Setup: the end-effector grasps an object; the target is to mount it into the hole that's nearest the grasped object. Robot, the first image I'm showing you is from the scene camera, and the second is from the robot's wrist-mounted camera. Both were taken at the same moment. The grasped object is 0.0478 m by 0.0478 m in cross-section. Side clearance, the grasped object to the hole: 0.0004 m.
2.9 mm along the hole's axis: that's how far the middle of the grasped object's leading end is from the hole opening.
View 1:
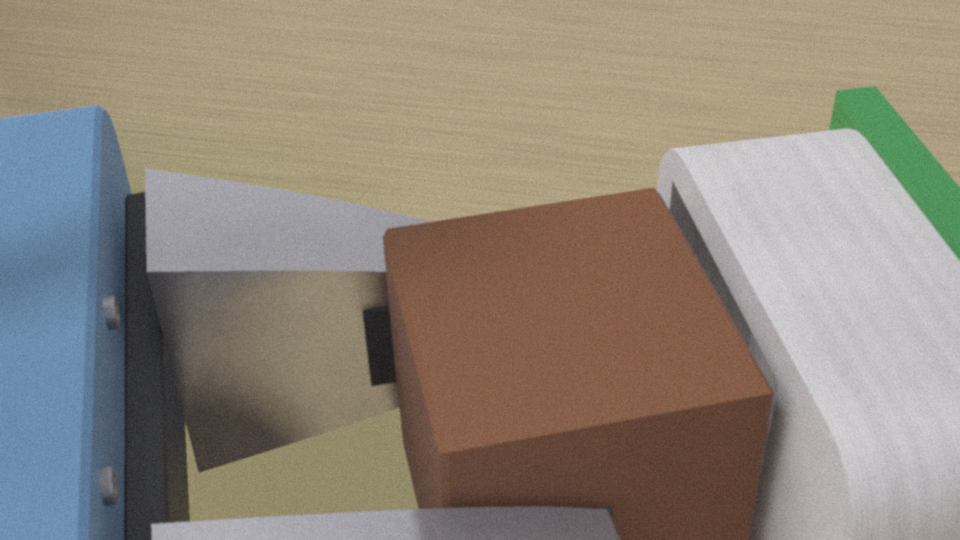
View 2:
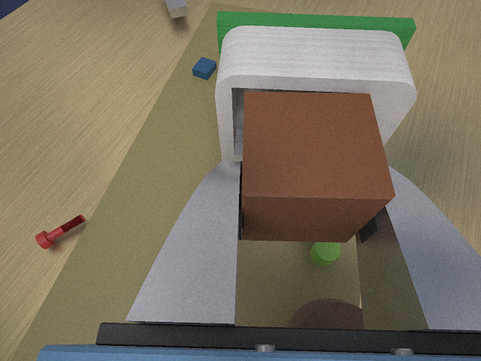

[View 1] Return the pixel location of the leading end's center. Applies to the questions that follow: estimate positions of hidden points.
(698, 396)
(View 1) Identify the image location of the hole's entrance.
(704, 387)
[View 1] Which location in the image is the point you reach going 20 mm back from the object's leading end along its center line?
(576, 418)
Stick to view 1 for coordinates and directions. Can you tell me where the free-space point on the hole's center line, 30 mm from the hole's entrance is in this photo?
(523, 412)
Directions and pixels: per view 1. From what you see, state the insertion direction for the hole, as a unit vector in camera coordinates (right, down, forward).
[0.98, -0.12, 0.13]
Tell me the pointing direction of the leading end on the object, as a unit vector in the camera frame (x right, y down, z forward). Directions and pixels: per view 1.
[0.98, -0.16, 0.15]
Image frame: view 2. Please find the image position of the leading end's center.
(296, 129)
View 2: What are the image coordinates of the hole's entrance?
(284, 129)
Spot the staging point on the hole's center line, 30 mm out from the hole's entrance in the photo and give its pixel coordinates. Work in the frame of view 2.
(285, 185)
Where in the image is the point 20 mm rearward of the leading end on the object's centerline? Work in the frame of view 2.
(299, 167)
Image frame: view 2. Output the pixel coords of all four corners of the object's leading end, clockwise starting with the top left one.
(246, 91), (366, 93), (333, 158), (245, 156)
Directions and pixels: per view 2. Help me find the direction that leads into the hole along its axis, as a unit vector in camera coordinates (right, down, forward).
[0.06, -0.87, 0.49]
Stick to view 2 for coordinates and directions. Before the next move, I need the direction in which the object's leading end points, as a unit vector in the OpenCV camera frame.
[0.02, -0.88, 0.48]
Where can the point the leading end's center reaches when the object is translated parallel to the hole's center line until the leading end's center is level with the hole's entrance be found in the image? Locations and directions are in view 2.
(296, 125)
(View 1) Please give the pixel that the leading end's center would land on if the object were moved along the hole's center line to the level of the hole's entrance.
(716, 393)
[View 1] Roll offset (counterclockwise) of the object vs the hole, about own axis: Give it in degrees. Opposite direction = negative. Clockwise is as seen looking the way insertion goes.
0
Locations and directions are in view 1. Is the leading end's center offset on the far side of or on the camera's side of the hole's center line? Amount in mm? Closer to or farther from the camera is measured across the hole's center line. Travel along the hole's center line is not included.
5.9 mm to the camera's side
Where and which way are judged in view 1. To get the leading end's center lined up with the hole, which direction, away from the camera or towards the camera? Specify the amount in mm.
5.9 mm away
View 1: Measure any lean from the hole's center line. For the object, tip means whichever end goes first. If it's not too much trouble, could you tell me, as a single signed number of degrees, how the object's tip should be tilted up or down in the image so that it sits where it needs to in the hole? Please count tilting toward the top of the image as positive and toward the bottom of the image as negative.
-2°
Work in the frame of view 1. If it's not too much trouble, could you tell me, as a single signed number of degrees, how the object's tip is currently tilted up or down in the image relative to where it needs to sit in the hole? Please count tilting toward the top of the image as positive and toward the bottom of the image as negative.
+2°
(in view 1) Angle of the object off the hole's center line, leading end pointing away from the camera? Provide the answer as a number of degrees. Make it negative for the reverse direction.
1
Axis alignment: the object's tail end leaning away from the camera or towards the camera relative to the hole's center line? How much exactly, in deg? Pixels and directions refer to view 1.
1° towards
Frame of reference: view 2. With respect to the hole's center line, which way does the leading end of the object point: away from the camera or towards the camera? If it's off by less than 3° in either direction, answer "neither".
neither
